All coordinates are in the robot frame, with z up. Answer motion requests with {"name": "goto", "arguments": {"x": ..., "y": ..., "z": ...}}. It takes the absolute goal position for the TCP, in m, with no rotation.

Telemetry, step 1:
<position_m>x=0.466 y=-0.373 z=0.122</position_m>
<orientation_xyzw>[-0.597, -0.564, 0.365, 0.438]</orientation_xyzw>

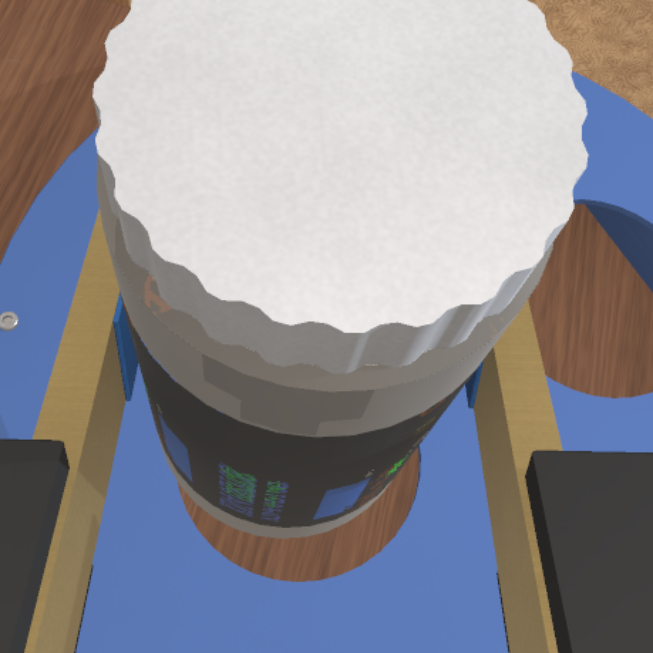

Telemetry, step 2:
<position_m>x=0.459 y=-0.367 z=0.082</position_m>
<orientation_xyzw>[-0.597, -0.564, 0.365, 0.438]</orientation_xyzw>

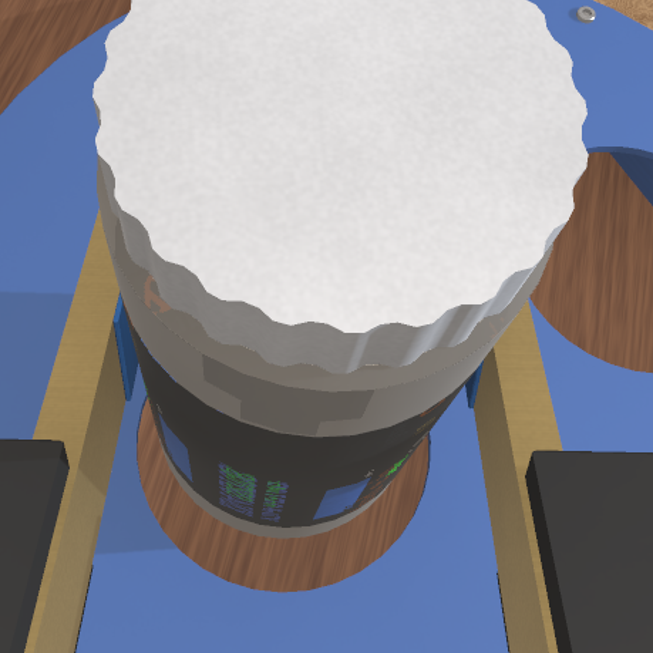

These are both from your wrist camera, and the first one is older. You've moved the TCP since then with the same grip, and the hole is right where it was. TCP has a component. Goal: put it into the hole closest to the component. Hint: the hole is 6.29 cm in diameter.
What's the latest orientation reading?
[-0.597, -0.564, 0.365, 0.438]
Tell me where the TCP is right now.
x=0.459 y=-0.367 z=0.082
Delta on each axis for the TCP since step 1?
x=-0.007 y=0.006 z=-0.040
